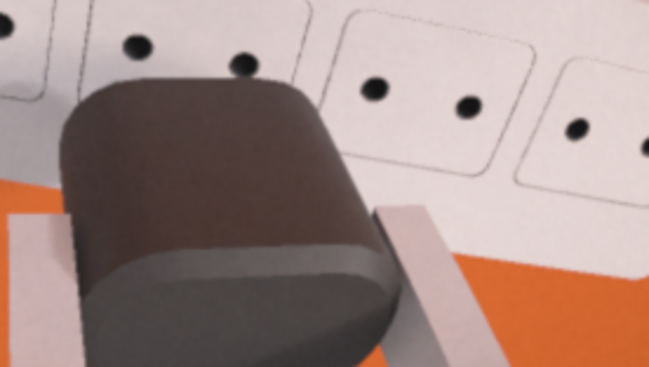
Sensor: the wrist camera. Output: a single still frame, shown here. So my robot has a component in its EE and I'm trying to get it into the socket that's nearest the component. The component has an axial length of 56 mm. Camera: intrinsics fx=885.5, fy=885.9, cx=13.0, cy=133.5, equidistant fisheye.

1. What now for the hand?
Swing the component's back end 11 degrees left, pivoting on its leading end. Twist it 5 degrees clockwise, as seen from its back end. Shift the component 3.0 mm right and 0.9 mm to the near side. Then push it straight in.
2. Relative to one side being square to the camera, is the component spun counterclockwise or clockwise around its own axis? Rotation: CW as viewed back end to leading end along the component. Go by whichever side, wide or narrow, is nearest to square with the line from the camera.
clockwise
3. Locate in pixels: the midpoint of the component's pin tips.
x=173, y=87
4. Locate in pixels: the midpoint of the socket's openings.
x=191, y=56
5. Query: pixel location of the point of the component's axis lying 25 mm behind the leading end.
x=201, y=179
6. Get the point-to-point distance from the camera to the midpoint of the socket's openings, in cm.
15.5 cm
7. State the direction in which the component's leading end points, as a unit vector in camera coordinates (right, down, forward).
[-0.01, -0.57, 0.82]
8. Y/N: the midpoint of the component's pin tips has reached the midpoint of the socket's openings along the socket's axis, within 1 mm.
no
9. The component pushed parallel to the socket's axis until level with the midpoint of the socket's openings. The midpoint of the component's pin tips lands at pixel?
x=174, y=60
